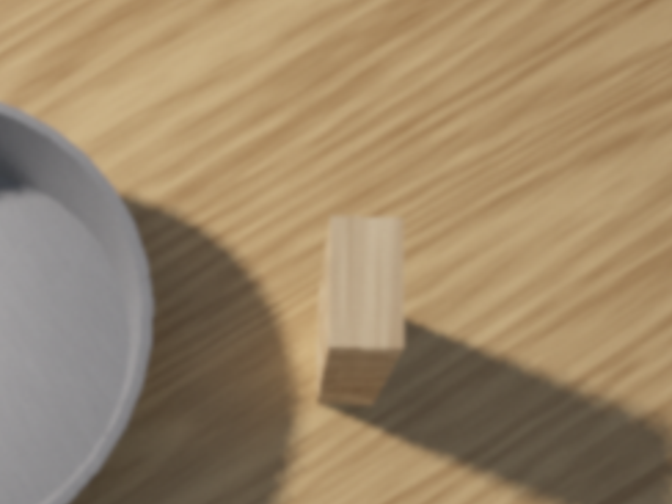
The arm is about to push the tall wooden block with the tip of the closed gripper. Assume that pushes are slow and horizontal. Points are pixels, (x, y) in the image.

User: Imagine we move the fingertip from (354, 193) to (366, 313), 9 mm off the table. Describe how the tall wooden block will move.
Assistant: It slides, and turns clockwise by about 25° (seen from above).
